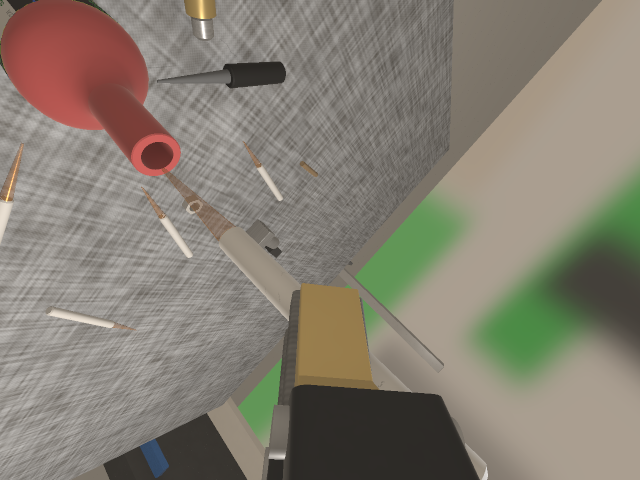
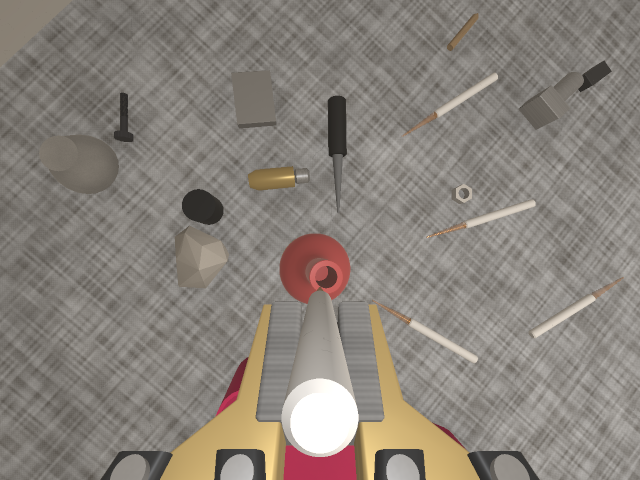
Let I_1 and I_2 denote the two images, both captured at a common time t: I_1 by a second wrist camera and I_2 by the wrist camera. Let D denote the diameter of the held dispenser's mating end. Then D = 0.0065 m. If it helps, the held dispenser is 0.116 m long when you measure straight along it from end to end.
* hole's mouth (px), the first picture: (157, 156)
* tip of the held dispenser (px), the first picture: (163, 169)
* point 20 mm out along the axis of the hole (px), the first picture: (183, 186)
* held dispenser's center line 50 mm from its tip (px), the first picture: (249, 256)
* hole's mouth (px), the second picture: (326, 277)
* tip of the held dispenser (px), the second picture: (320, 288)
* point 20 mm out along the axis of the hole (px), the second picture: (331, 280)
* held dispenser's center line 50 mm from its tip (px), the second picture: (320, 306)
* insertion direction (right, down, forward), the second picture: [-0.09, 0.04, 0.99]
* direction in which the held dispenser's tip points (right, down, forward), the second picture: [0.00, 0.04, 1.00]
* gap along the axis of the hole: 0.0147 m
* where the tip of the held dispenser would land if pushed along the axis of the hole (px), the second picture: (317, 284)
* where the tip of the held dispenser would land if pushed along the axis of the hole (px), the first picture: (144, 147)
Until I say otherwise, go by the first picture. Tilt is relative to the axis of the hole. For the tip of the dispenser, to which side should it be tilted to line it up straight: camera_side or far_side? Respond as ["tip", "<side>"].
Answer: ["tip", "camera_side"]
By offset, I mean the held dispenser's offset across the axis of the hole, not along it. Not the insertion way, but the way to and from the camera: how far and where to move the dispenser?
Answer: 6.1 mm farther from the camera
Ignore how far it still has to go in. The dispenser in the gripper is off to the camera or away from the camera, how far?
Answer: To the camera, 6.1 mm.
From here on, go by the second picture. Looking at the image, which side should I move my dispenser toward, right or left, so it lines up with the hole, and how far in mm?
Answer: Right, 4.7 mm
